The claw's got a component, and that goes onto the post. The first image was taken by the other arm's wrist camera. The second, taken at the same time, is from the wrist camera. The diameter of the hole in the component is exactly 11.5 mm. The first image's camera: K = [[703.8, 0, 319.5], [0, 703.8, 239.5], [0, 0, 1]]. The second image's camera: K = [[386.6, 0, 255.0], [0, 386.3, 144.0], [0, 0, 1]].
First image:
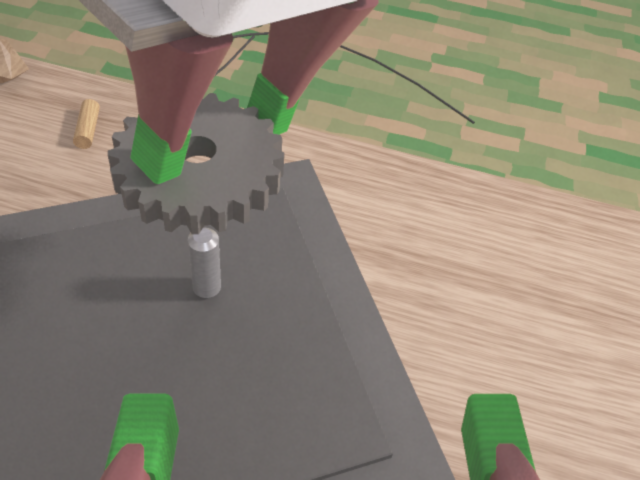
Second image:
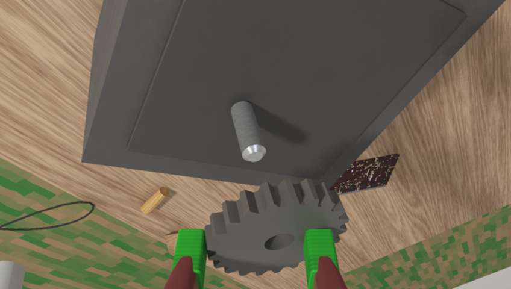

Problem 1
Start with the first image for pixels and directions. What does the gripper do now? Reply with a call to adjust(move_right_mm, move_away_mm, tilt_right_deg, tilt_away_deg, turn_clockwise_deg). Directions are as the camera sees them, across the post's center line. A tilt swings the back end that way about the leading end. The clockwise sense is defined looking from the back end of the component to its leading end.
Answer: adjust(-0.3, 0.2, 0, 0, 0)
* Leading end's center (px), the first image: (198, 169)
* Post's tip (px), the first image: (202, 235)
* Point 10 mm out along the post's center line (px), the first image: (201, 216)
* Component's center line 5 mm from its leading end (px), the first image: (198, 157)
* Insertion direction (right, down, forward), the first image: [-0.08, 0.62, 0.78]
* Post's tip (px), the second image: (255, 156)
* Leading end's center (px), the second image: (273, 221)
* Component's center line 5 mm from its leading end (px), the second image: (277, 233)
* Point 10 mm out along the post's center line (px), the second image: (260, 174)
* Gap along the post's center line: 33 mm
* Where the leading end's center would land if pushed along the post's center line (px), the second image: (254, 156)
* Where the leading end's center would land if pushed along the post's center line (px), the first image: (203, 236)
